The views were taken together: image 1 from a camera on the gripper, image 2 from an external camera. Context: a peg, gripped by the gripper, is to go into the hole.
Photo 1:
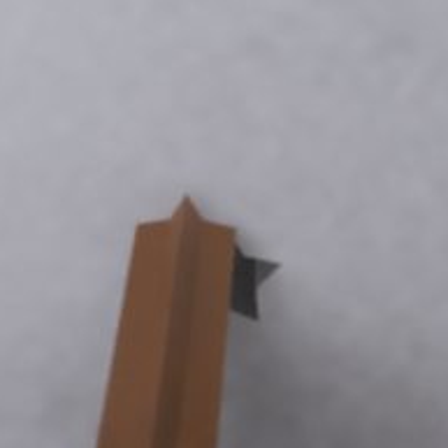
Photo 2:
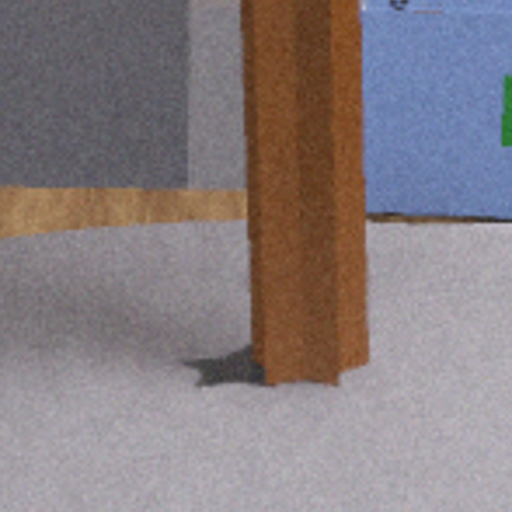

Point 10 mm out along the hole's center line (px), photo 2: (234,259)
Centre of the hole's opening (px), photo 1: (224,279)
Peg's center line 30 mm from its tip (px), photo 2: (298,31)
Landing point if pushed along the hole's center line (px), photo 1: (186,237)
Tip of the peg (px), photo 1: (186,239)
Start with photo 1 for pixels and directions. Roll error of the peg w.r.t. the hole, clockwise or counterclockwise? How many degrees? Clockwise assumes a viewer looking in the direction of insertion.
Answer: 0°
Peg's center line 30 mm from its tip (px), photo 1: (164,404)
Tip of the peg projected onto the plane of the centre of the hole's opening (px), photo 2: (308,374)
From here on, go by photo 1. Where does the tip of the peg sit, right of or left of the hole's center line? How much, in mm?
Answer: Left, 4.1 mm
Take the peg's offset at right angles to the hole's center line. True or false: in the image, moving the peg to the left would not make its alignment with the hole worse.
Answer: False
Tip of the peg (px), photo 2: (308,370)
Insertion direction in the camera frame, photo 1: [-0.01, -0.59, 0.80]
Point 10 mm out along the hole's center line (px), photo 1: (223,330)
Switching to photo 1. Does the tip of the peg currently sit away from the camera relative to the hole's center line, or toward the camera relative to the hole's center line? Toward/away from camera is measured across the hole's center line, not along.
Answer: Toward
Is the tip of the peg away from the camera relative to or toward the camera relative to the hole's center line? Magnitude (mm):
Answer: Toward, 4.7 mm
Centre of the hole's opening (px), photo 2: (241,368)
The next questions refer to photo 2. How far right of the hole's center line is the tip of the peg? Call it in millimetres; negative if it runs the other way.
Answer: 5.7
